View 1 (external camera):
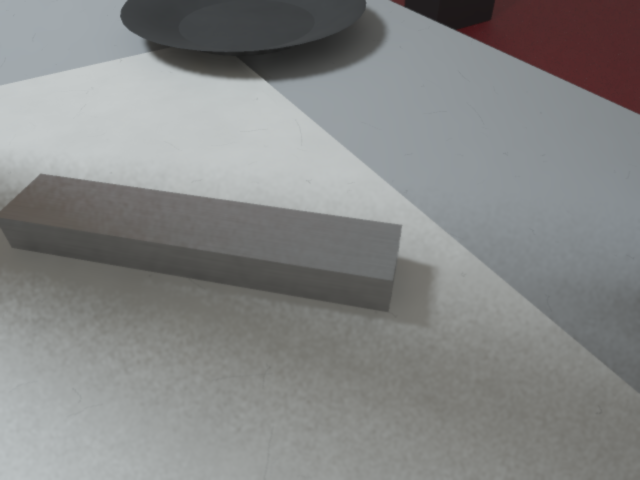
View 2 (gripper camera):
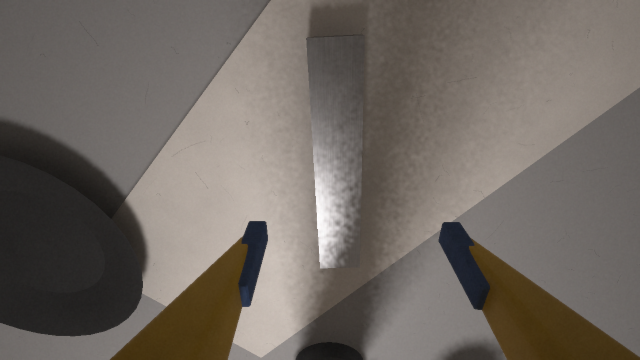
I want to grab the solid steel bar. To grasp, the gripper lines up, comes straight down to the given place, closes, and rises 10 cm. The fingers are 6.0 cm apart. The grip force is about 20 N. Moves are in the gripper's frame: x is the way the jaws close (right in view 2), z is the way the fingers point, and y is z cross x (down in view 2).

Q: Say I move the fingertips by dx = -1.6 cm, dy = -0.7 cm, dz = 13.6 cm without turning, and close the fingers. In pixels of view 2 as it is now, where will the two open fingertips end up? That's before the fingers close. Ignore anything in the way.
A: [276, 111] and [357, 111]

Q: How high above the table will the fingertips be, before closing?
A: 1.3 cm

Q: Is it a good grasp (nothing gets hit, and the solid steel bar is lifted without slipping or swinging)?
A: No.
